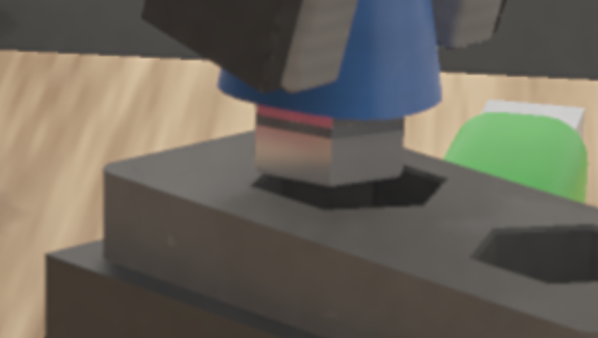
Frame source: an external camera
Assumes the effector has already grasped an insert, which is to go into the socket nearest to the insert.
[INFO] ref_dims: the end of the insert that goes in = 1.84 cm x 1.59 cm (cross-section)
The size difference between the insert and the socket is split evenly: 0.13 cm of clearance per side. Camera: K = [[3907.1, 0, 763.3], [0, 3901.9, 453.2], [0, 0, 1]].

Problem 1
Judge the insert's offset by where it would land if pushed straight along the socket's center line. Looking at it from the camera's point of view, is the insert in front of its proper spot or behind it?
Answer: front
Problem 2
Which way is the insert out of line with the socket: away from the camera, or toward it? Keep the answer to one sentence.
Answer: It is out of line toward the camera.
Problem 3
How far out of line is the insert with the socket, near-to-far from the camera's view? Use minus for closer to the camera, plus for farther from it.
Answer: -2 mm
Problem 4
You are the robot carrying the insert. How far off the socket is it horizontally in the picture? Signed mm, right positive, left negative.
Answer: -3 mm
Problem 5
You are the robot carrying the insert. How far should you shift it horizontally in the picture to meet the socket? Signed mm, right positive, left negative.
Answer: +3 mm
